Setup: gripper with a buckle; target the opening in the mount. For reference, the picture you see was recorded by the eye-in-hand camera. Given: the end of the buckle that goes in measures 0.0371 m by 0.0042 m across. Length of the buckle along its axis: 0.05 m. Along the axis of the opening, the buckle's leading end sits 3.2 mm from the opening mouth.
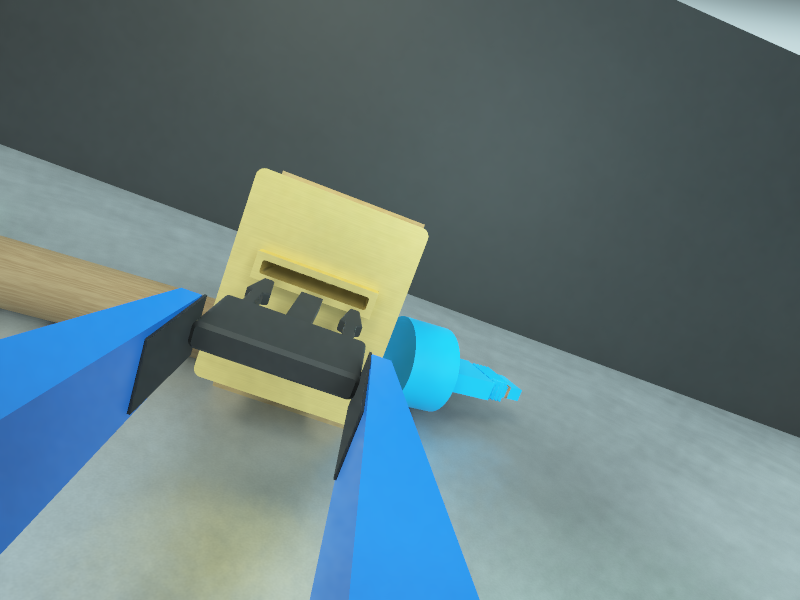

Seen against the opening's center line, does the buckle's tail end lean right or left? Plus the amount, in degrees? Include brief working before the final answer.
Leading end at (310, 300)
30 mm back along its center line: (291, 332)
If it were straight, that would be at (295, 319)
The difference has a component of 4.9 px left
At about 3.71 px/mm, that's 4.9 / 3.71 = 1.3 mm
Its tail end leans asin(1.3 / 30) = 2° that way, so its leading end points right
Final answer: left, 2°
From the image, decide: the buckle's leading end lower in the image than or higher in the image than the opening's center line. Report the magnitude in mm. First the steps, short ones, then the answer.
Leading end at (310, 300), opening at (314, 285)
Gap along the axis ≈ 3.2 mm
Pushed straight in, it lands at (312, 298)
Its miss has a component of 13.4 px down in the image
Scale that way ≈ 2.93 px/mm
Offset = 13.4 / 2.93 = 4.6 mm
Final answer: lower, 4.6 mm
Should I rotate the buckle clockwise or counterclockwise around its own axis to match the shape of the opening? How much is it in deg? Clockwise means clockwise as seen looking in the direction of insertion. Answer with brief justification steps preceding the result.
Across its leading end, its midline runs from (262, 283) to (358, 317)
Matched to the opening, that would run from (262, 283) to (358, 317)
So it's rolled about 0°
Final answer: 0°
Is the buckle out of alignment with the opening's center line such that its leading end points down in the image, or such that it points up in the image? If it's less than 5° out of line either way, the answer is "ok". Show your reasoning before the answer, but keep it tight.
Leading end at (310, 300)
30 mm back along its center line: (291, 332)
If it were straight, that would be at (295, 319)
The difference has a component of 13.5 px down in the image
At about 3.59 px/mm, that's 13.5 / 3.59 = 3.8 mm
Its tail end leans asin(3.8 / 30) = 7° that way, so its leading end points up in the image
Final answer: up
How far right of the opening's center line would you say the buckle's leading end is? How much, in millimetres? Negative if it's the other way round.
-1.0
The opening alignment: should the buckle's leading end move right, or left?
right
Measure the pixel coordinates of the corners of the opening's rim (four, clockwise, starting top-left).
(263, 259), (369, 298), (364, 310), (258, 272)
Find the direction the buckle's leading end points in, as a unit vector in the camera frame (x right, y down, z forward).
[0.00, -0.29, 0.96]
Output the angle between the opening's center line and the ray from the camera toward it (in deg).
11°
